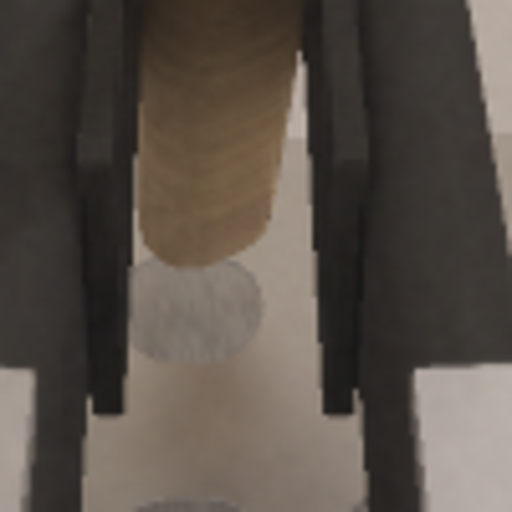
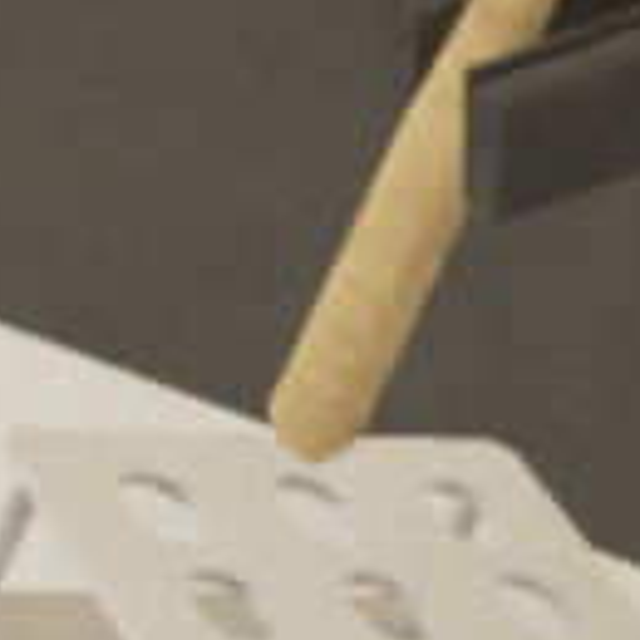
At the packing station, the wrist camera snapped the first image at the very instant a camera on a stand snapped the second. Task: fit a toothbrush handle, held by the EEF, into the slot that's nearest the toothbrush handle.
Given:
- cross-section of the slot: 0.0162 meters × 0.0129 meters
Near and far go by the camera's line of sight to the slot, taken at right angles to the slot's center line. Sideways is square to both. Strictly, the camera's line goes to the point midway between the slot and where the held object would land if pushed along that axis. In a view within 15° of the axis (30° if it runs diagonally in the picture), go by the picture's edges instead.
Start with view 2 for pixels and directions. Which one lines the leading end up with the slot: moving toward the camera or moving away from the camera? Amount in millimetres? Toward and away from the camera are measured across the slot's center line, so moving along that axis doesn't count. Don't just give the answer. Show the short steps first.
View 2: leading end at (300, 448), slot at (233, 606)
View 1: leading end at (204, 228), slot at (188, 307)
Let g be the gap along the axis, d the offset away from view 2's camera, and s the offset to the right in view 2
s ≈ -1.6 mm
In view 2 it looks 24.6 mm out along the axis: 0.85 g + 0.53 d = 24.6
In view 1 it looks 7.9 mm out along the axis: 0.27 g - 0.71 d - 0.65 s = 7.9
Solving: g = 28.3 mm, d = 1.1 mm
Answer: toward, 1.1 mm

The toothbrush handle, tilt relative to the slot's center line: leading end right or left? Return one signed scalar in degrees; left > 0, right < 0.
-1

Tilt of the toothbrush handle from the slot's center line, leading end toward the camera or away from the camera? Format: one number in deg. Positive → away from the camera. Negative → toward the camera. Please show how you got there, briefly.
If it were straight, the toothbrush handle would be seen about 60° from end-on
It's seen about 62° from end-on
Its tail end leans 62 - 60 = 2° away from the camera, so its leading end points toward the camera
Answer: -2

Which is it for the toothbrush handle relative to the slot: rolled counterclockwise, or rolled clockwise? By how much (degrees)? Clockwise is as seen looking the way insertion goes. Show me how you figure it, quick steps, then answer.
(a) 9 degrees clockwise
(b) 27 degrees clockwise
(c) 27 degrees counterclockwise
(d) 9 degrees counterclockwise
Across its leading end, its midline runs from (279, 433) to (322, 462)
Matched to the slot, that would run from (287, 431) to (314, 464)
So it's rolled about 27° counterclockwise
Answer: c

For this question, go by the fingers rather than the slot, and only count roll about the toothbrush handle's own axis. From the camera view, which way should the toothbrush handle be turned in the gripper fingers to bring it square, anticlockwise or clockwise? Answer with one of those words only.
clockwise

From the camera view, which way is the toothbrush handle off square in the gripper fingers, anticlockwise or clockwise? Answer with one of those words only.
anticlockwise
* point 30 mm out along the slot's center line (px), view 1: (183, 226)
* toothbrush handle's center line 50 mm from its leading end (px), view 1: (220, 33)
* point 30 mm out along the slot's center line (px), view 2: (314, 447)
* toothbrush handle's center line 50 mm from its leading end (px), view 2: (439, 158)
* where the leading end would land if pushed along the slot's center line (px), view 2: (224, 597)
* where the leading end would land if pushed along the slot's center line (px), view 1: (206, 304)
